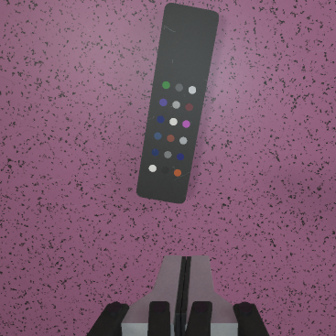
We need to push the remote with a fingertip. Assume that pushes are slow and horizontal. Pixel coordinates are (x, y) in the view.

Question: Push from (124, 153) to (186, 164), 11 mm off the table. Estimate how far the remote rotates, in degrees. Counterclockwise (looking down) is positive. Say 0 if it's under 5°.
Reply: 30
